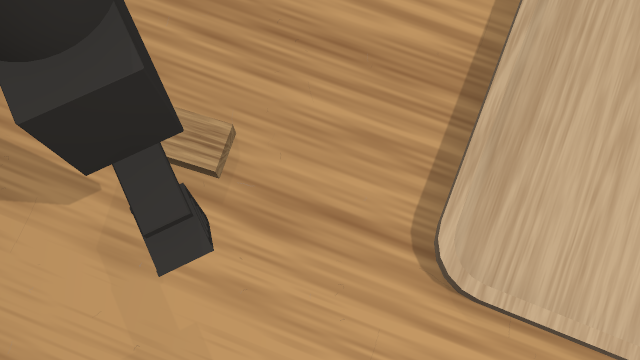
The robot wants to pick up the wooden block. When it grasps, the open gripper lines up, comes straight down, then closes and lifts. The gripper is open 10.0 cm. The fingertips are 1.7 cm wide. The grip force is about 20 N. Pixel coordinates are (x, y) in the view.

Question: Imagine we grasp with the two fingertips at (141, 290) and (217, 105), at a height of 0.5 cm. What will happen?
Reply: It's held firmly, and lifts cleanly.
